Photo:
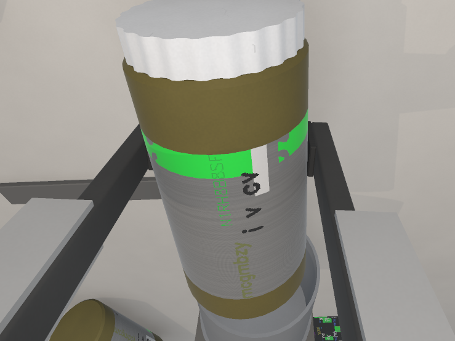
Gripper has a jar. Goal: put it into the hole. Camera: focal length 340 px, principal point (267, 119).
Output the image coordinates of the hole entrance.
(256, 265)
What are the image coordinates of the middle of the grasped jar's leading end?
(246, 260)
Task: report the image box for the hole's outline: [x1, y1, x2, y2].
[195, 213, 316, 333]
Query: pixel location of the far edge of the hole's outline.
(255, 213)
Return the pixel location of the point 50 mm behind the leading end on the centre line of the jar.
(237, 193)
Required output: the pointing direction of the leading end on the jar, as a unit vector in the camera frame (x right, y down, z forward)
[0.05, 0.84, 0.53]
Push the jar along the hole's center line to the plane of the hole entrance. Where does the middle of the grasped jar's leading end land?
(246, 265)
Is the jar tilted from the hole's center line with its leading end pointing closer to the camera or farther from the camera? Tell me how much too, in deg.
closer, 9 degrees
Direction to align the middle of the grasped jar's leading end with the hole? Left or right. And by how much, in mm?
right, 5.6 mm
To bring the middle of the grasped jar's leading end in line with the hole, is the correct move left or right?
right
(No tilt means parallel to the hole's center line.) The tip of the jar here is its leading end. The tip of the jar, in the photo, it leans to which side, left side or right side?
right
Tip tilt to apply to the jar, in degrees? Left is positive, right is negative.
+4°
